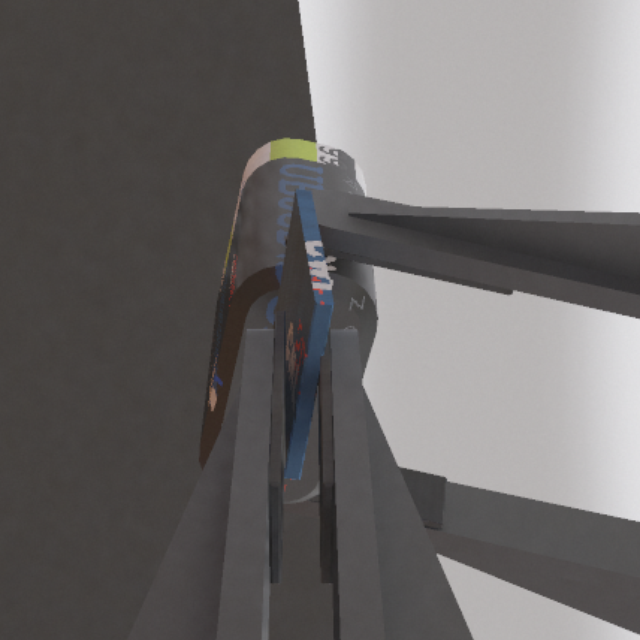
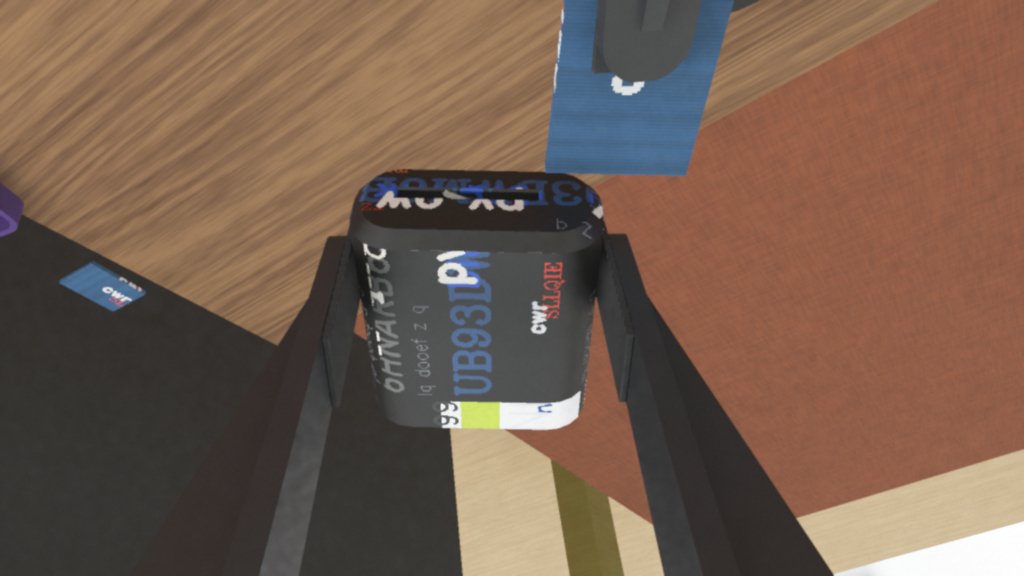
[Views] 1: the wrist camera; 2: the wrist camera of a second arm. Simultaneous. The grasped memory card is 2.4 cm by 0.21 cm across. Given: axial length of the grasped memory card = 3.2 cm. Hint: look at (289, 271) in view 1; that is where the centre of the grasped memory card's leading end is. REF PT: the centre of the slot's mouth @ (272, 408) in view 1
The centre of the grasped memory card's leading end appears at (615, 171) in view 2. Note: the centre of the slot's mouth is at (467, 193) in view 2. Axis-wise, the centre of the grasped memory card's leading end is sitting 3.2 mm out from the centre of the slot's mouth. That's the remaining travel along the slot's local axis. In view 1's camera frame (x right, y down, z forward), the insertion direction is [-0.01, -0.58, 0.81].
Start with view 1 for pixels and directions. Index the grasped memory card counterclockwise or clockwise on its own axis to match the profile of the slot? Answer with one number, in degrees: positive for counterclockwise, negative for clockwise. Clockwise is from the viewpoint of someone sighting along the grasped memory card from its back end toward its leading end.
-3
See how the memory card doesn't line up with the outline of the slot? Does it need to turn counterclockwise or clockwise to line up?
clockwise
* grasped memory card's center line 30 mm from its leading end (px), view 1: (306, 386)
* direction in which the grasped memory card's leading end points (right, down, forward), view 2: [-0.06, 0.68, 0.73]
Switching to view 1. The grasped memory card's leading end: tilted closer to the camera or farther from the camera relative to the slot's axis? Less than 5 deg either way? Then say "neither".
neither
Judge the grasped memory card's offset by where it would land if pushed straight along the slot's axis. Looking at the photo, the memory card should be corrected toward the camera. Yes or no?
No
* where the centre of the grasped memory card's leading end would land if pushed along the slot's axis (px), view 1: (289, 260)
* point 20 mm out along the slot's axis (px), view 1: (269, 491)
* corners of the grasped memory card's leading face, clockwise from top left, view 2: (544, 165), (683, 169), (685, 176), (545, 173)
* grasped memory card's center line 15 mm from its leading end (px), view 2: (629, 95)
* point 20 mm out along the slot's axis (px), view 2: (464, 88)
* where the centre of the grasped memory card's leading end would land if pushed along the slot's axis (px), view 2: (613, 187)
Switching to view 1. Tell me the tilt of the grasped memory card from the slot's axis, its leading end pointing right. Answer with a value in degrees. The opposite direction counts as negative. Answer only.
-4
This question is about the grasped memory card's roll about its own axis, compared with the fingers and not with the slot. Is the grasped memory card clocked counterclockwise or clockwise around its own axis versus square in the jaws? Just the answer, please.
clockwise
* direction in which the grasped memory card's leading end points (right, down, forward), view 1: [-0.09, -0.55, 0.83]
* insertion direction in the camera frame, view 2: [-0.01, 0.73, 0.68]
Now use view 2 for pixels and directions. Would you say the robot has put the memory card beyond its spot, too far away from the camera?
Yes
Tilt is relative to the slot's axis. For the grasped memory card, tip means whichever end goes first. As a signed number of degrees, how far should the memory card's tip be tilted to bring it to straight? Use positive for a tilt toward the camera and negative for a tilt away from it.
+4°
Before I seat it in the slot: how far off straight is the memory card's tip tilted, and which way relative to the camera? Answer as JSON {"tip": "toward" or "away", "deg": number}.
{"tip": "away", "deg": 4}
